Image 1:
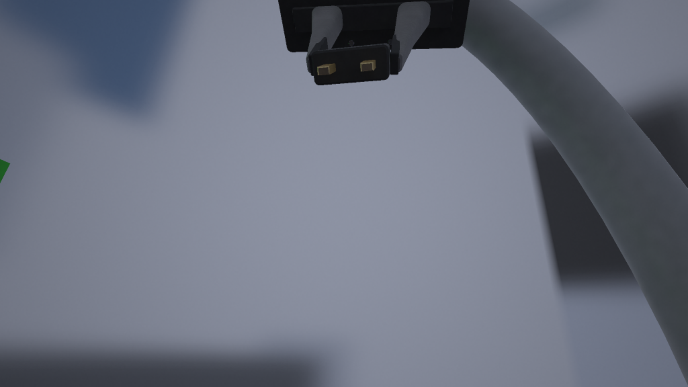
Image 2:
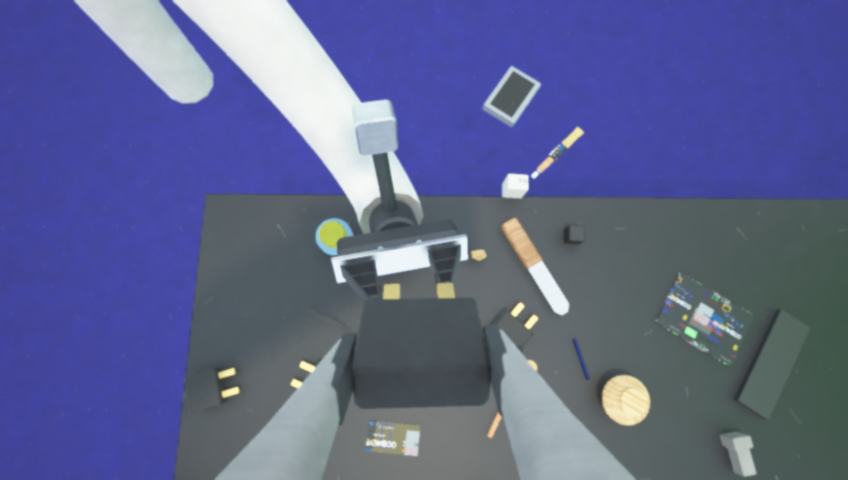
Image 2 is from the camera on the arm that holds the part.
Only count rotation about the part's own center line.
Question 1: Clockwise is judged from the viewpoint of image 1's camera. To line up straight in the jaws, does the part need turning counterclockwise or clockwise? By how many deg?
Clockwise, 3.8°
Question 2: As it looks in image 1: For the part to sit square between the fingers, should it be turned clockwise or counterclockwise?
Clockwise
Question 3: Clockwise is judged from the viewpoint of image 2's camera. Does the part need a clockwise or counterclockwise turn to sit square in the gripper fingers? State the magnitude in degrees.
Counterclockwise, 3.8°
